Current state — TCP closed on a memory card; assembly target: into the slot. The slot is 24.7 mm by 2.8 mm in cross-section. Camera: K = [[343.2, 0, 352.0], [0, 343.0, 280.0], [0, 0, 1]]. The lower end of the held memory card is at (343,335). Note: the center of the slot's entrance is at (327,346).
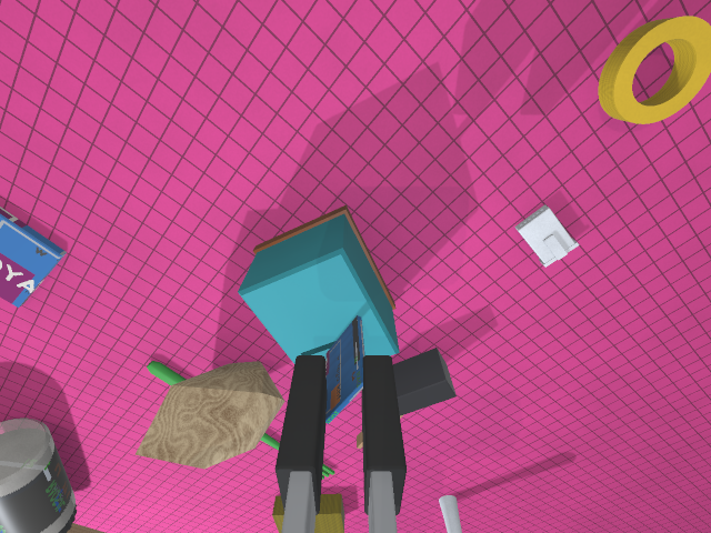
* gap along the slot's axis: 1 mm
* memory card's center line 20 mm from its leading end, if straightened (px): (341,374)
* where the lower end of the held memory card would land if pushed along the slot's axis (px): (343,333)
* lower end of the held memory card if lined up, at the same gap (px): (327,348)

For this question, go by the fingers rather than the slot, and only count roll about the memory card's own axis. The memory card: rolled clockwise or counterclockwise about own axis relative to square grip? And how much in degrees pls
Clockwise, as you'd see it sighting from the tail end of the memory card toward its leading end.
32° clockwise

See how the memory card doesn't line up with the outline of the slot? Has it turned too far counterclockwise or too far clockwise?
counterclockwise

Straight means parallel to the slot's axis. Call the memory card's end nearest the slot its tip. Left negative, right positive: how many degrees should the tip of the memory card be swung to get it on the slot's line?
2°

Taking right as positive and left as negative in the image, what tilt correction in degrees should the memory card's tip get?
2°

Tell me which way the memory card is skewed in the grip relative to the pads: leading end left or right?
left

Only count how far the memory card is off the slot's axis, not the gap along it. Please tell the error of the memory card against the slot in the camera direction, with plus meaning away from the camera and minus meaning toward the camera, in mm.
-8 mm

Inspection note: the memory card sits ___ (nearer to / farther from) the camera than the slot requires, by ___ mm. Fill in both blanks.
Nearer to, 8 mm
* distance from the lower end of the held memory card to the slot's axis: 10 mm
